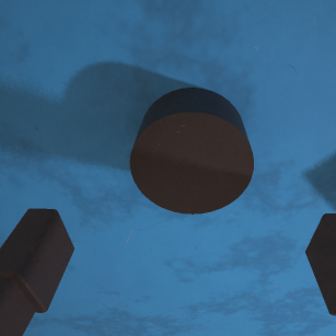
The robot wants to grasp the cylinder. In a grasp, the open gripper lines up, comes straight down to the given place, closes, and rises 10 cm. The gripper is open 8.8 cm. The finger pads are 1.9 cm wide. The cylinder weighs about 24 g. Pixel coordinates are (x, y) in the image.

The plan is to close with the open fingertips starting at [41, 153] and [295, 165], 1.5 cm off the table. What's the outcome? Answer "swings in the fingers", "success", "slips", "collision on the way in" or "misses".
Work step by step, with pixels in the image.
Way in: clear.
The fingers overlap it by 0.6 cm from their tips.
Width at the pads: 4.0 cm
Once gripped, the pads press on it head-on.
Weight: about 24 g
Center of mass: [192, 154], 0.0 cm horizontally from the middle of where it's gripped
The pads can hold that.
Answer: success
